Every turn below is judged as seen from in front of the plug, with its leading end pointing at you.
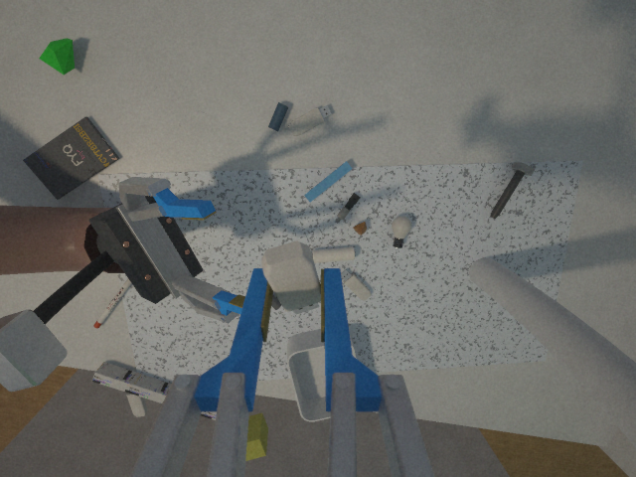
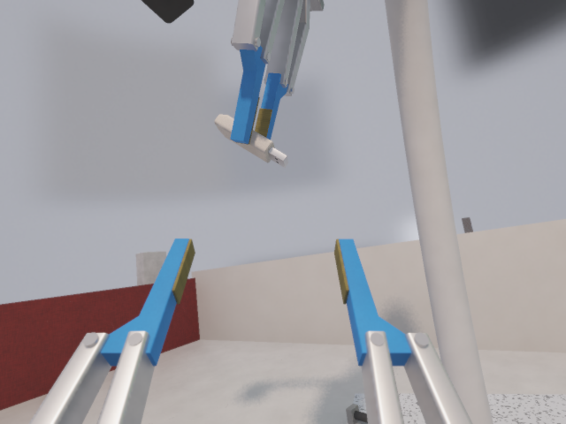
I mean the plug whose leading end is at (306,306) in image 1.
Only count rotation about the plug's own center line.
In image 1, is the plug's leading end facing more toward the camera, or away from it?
Away

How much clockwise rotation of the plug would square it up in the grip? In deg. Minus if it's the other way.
-16
